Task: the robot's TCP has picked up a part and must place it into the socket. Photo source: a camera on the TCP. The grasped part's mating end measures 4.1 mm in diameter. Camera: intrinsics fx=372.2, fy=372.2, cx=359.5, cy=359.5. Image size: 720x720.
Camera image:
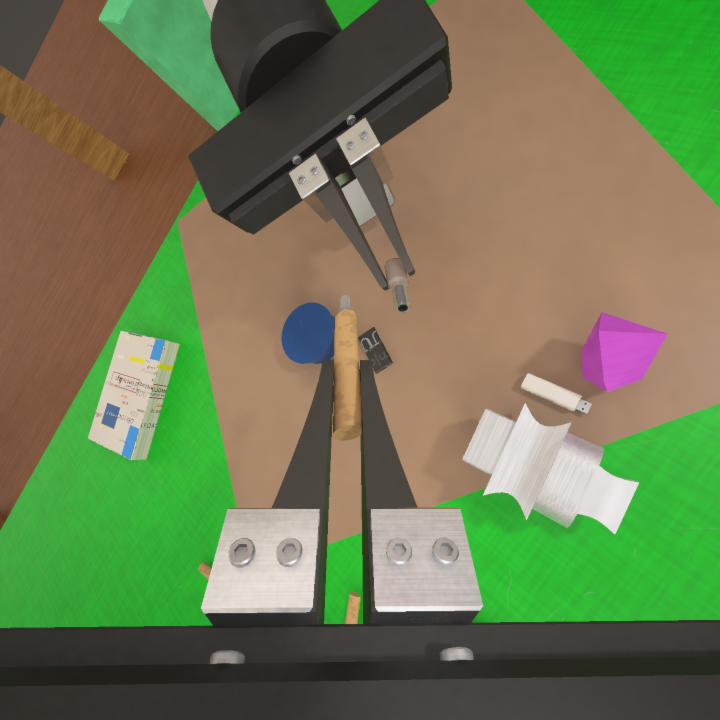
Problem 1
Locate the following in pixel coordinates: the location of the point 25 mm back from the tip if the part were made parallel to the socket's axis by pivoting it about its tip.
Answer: [348, 345]

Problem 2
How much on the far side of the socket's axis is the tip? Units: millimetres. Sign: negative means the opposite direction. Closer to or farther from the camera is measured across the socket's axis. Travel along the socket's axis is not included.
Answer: -21.7

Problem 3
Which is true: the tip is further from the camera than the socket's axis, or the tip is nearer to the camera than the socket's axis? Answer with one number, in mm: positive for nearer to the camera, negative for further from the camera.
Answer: 21.7

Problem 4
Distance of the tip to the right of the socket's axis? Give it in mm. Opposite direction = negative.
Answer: -25.7

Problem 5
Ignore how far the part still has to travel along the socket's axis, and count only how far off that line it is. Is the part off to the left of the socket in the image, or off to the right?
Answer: It's off to the left.

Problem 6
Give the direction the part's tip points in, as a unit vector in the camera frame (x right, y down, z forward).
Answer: [-0.04, -0.64, 0.76]

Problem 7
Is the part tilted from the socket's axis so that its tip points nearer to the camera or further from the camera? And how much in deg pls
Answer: further, 16 deg

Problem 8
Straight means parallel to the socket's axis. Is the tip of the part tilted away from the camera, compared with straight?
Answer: Yes

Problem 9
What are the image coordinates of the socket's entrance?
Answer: [402, 308]

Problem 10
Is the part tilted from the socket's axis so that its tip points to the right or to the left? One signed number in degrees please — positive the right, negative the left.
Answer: 0

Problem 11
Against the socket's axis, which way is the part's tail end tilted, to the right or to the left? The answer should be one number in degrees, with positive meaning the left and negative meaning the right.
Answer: 0

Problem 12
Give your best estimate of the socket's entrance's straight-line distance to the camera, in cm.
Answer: 18.5 cm

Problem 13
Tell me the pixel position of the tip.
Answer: [345, 298]

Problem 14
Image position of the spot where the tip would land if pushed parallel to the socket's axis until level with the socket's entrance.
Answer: [343, 284]

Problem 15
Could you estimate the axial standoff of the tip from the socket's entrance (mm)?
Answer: 8.6 mm
